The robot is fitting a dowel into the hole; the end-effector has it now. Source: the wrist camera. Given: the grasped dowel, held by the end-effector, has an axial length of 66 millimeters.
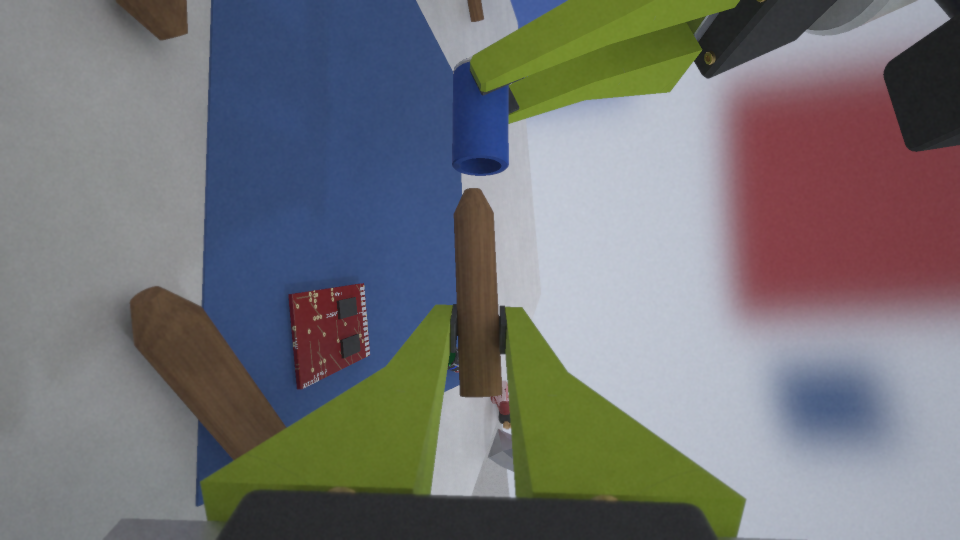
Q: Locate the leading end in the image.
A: x=472, y=190

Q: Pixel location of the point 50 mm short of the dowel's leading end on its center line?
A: x=479, y=343

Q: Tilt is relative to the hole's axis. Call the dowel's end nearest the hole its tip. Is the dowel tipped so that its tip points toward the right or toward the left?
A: Its tip points toward the left.

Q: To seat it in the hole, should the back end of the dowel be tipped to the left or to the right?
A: left

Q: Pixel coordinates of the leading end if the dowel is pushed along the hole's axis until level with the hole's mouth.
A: x=472, y=165

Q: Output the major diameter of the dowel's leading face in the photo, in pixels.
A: 17 px

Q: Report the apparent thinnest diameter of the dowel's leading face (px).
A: 6 px

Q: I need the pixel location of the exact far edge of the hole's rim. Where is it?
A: x=480, y=173

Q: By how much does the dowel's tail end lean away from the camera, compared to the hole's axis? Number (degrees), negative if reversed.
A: 0.0

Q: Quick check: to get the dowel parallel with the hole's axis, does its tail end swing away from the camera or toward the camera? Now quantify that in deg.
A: 0.0°

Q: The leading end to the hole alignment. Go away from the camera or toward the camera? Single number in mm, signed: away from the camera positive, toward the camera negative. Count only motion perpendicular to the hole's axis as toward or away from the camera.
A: +0.7

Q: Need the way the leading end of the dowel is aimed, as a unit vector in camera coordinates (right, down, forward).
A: [-0.04, -0.99, 0.16]

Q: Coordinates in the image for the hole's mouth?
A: x=480, y=166

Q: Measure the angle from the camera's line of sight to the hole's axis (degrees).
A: 68.5°

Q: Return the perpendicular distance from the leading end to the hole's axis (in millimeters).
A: 2.6 mm
